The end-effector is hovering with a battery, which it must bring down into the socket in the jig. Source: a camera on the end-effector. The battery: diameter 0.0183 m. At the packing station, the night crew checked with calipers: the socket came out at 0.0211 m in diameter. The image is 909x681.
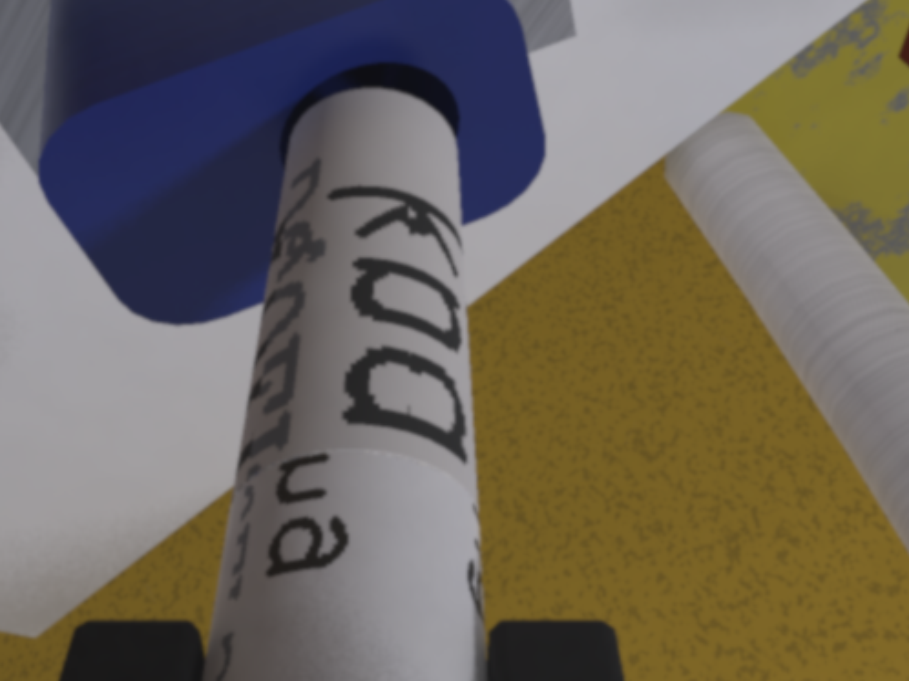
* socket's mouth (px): (371, 137)
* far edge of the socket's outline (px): (392, 197)
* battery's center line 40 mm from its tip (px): (354, 513)
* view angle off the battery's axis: 41.6°
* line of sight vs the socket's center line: 42.9°
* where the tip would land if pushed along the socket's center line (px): (364, 127)
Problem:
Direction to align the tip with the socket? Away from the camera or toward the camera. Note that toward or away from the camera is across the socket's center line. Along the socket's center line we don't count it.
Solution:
away
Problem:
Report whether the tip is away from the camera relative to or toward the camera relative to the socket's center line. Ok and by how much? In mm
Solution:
toward, 2 mm
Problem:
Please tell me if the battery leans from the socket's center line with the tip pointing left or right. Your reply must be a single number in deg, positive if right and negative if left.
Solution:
14.6
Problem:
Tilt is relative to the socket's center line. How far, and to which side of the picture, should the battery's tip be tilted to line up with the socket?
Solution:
14.6° to the left
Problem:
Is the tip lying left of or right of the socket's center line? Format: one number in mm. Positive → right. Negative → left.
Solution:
0
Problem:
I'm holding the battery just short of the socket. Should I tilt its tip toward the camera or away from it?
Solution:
Toward the camera.
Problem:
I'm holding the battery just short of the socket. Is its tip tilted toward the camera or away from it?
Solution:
Away from the camera.
